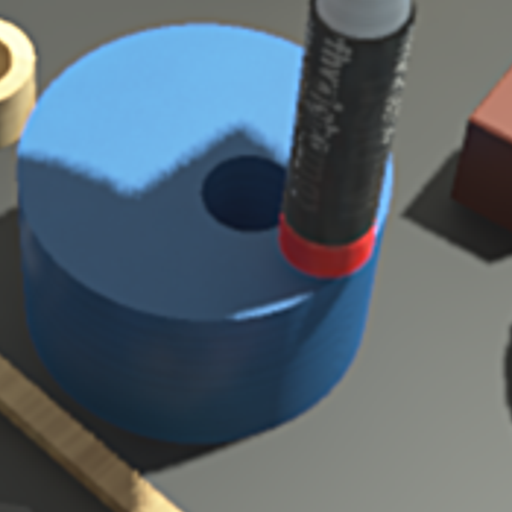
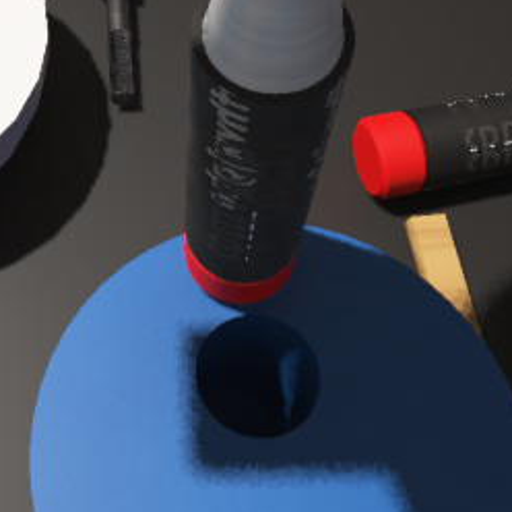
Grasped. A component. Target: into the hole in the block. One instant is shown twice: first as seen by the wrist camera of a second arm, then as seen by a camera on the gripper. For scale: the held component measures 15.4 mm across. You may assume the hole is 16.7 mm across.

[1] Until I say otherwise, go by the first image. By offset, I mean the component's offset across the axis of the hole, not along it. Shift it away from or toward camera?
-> Away
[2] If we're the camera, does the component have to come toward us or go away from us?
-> away from us
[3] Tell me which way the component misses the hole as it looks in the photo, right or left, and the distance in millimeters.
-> Right, 13 millimeters
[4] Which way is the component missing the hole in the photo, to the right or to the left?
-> It's missing it to the right.
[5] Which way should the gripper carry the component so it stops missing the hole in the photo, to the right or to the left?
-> It should carry it to the left.
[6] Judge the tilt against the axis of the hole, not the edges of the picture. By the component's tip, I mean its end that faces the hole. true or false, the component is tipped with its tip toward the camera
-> true
